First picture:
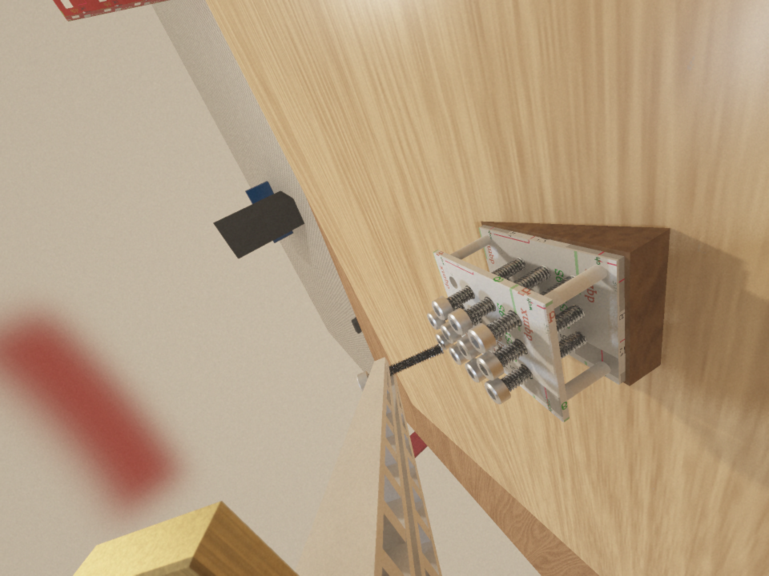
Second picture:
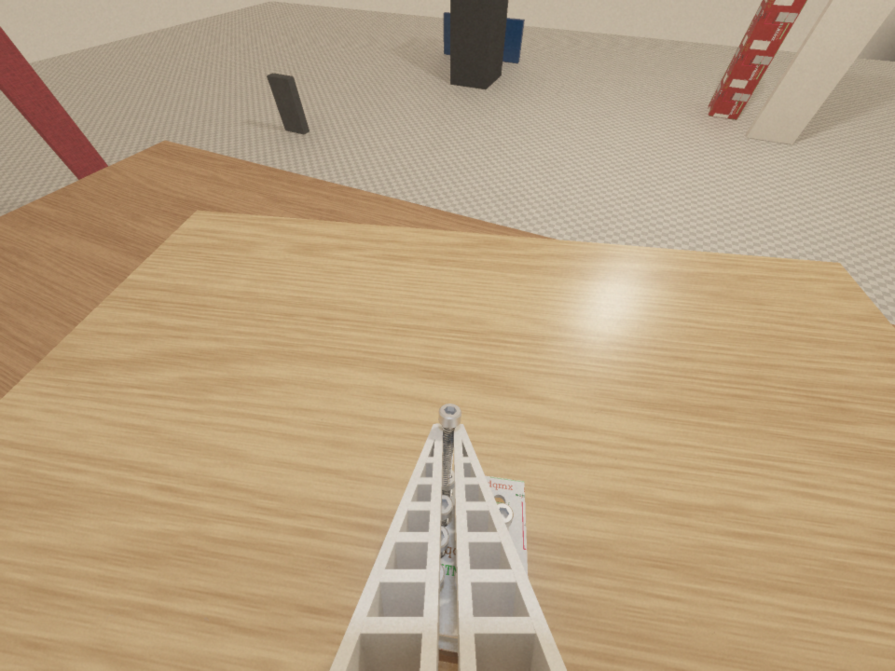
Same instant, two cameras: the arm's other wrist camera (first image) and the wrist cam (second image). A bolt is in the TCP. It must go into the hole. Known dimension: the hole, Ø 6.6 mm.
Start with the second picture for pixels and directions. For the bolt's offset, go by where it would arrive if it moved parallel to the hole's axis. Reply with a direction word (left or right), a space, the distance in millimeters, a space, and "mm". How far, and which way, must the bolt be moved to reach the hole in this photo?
right 27 mm
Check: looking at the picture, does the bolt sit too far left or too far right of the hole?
Too far left
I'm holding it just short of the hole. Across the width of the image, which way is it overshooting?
To the left.
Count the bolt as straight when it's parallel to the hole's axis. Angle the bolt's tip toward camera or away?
away
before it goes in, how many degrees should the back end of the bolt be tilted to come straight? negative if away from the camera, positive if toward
+9.4°
